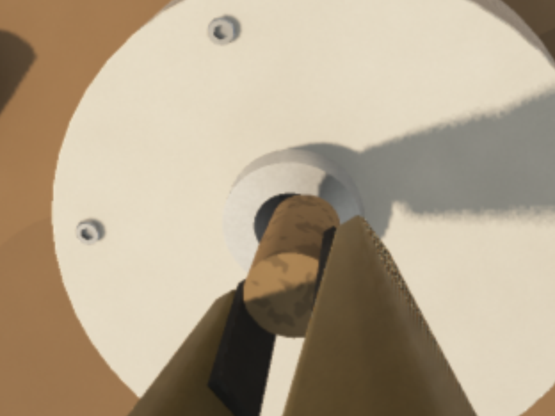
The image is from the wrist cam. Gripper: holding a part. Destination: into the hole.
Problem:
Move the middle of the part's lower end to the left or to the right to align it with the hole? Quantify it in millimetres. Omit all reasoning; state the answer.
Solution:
Left, 2.3 mm
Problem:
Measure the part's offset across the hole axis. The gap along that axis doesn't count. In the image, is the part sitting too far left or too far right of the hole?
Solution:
Right
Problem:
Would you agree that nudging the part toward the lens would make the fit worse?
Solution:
Yes
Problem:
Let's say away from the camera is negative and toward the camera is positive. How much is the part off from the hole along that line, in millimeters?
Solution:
+5.2 mm
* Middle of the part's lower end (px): [306, 225]
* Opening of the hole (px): [291, 228]
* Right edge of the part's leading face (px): [339, 232]
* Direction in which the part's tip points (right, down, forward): [0.00, -0.26, 0.97]
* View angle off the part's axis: 26°
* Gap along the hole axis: 8.6 mm
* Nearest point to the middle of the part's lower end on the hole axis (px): [286, 250]
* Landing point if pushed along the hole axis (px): [310, 204]
